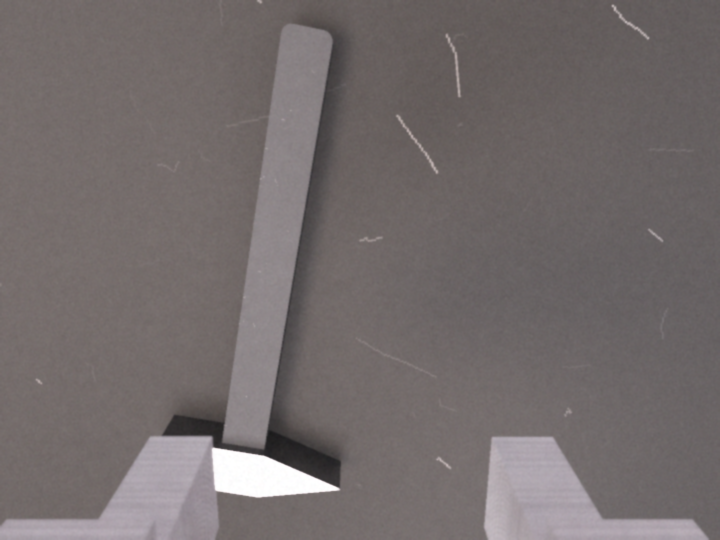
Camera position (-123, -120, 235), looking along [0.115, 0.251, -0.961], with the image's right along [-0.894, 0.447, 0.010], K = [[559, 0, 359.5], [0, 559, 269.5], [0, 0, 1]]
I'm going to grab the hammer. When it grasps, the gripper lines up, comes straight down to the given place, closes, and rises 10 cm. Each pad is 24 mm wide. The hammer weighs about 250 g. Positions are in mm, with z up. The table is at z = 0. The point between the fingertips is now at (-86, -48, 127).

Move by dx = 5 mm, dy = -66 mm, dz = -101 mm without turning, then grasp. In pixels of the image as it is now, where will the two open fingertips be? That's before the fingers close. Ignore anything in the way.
(177, 175) and (342, 176)

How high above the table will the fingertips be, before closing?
26 mm

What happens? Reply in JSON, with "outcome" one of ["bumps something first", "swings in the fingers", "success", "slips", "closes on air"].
{"outcome": "closes on air"}
